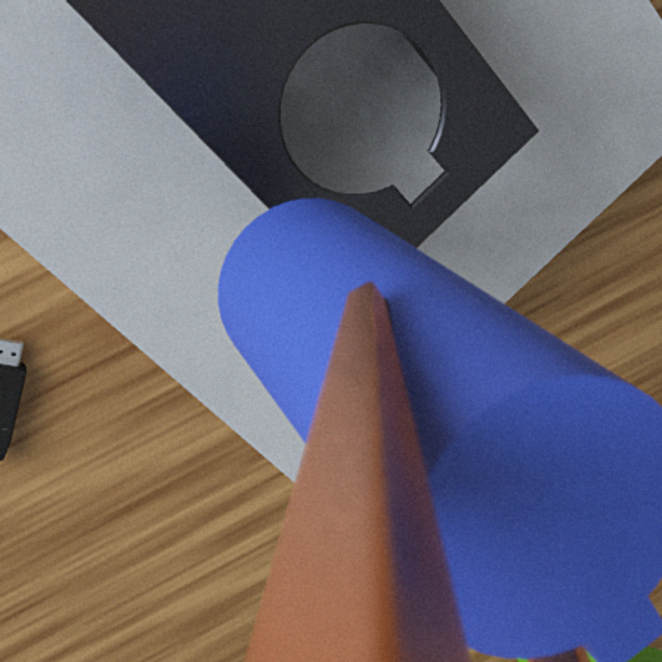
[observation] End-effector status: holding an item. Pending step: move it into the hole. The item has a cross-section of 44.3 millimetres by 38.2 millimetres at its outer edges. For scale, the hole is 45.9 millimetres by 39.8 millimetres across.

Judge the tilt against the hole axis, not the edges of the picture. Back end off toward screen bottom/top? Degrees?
Toward screen top, 5°
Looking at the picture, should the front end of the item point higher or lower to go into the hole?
higher
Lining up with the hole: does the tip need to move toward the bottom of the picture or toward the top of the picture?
up
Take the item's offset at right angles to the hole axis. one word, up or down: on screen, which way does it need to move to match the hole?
up
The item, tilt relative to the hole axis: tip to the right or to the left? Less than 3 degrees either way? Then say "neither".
neither
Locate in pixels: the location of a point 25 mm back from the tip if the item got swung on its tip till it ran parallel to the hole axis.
[342, 334]
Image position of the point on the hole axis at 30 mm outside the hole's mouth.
[406, 141]
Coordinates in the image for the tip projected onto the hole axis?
[426, 155]
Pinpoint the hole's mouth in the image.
[363, 112]
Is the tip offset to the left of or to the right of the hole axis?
left
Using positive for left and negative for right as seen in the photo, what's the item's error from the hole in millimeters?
+25.2 mm
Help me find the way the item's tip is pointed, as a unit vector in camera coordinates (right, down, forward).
[-0.31, -0.34, 0.89]
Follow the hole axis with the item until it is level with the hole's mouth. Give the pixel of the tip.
[262, 230]
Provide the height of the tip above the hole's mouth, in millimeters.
42.7
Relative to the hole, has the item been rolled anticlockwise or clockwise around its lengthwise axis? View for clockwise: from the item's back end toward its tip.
clockwise
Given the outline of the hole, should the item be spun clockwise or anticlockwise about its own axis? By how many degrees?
10 degrees anticlockwise
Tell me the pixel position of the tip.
[308, 290]
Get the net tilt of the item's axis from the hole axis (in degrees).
5
